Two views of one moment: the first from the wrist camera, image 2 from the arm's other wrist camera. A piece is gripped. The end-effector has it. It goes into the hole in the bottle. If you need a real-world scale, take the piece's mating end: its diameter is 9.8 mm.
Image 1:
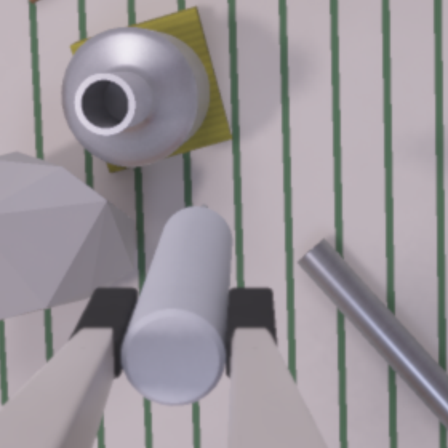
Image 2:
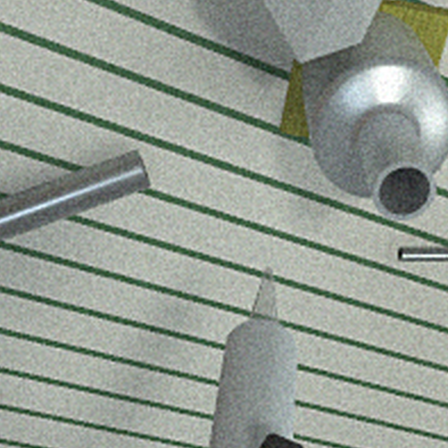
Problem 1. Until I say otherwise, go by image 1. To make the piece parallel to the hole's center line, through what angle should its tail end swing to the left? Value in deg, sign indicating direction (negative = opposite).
2
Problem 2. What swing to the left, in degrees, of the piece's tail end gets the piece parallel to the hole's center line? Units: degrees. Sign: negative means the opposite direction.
2
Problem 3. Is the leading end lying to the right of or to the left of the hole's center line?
right
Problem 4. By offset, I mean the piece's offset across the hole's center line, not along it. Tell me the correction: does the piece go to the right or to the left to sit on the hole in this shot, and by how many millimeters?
To the left, 30 millimeters
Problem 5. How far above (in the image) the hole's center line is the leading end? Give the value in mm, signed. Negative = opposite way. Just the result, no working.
-27
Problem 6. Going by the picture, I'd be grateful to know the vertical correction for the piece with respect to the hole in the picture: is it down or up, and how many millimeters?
Up, 27 mm
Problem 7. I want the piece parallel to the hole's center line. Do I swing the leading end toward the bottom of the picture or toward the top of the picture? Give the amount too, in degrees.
down, 4 deg
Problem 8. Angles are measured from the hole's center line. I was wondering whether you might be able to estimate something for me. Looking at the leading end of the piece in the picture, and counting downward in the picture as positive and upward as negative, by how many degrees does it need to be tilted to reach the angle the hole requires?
+4°
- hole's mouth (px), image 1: x=104, y=104
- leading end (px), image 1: x=204, y=207
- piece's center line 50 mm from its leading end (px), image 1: x=194, y=254
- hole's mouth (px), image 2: x=404, y=191
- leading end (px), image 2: x=268, y=270
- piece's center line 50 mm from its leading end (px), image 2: x=257, y=380
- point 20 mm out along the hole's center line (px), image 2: x=415, y=223
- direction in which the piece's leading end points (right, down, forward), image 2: [0.06, -0.61, 0.79]
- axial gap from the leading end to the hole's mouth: 17 mm
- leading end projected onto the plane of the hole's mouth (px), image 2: x=267, y=241
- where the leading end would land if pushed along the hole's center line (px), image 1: x=208, y=198
